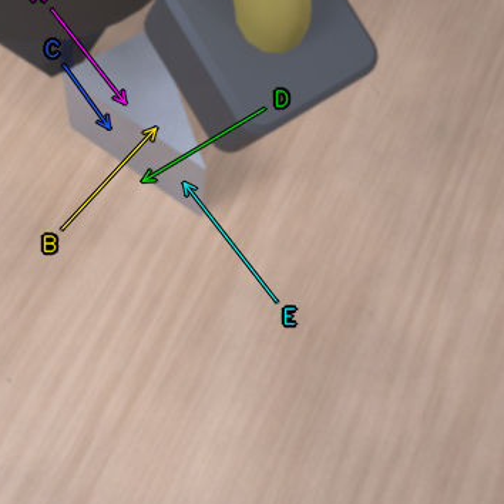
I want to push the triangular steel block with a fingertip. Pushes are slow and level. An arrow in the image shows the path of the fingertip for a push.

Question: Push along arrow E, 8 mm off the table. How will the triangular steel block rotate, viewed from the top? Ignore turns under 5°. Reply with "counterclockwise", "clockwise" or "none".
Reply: none
